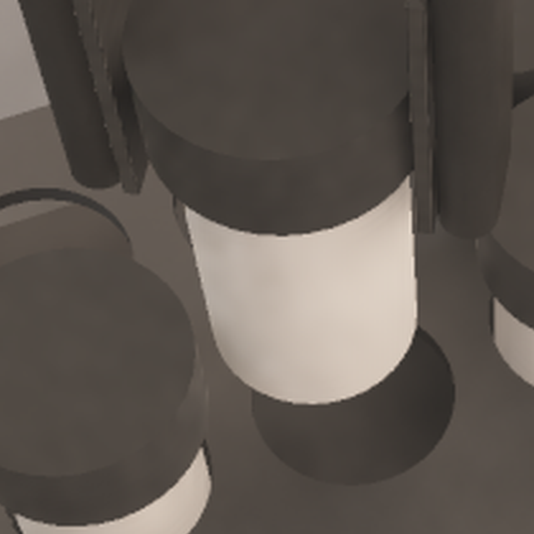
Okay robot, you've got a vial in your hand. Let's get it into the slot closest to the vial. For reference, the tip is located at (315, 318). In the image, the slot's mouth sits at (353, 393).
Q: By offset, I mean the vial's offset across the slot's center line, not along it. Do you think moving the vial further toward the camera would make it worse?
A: No

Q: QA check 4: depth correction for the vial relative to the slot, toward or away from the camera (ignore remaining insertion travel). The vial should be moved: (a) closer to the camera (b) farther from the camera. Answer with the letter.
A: a

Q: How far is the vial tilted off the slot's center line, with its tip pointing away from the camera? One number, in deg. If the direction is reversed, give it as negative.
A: 0
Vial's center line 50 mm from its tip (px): (274, 36)
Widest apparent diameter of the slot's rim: 204 px
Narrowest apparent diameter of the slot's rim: 177 px
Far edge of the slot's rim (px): (341, 307)
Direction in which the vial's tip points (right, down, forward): [-0.02, 0.44, 0.90]
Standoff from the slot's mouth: 16.9 mm
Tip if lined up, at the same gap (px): (344, 321)
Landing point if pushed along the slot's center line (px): (325, 390)
